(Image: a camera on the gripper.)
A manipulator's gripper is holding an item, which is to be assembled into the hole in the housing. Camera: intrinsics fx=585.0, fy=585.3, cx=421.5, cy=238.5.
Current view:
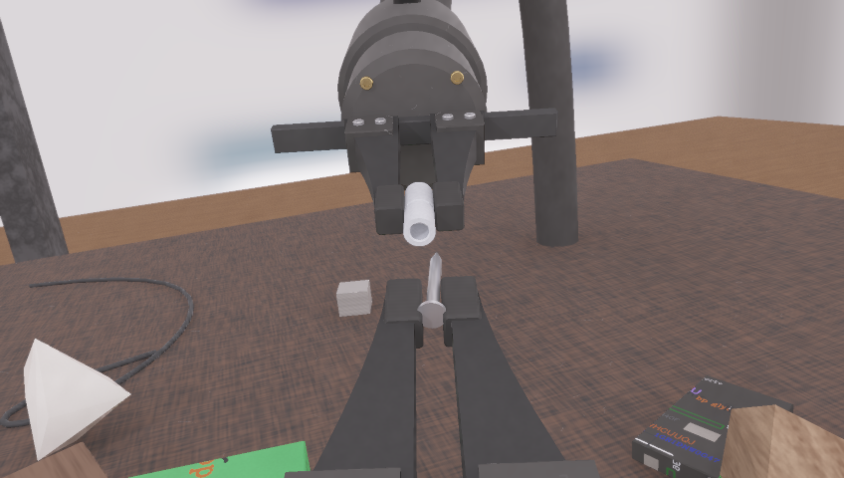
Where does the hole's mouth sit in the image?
(419, 232)
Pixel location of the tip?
(436, 252)
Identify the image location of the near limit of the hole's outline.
(419, 224)
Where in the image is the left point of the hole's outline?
(410, 232)
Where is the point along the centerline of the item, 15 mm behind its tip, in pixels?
(434, 283)
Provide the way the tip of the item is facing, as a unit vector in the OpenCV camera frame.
[0.06, -0.45, 0.89]
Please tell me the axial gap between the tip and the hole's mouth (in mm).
7
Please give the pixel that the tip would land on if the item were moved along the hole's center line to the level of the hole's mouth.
(435, 239)
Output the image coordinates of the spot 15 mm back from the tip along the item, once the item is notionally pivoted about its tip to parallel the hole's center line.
(438, 285)
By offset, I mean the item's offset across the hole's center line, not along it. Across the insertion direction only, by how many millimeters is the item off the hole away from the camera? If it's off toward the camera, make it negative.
+2 mm
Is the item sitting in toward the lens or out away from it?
out
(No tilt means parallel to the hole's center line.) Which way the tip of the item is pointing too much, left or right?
It points too much to the right.
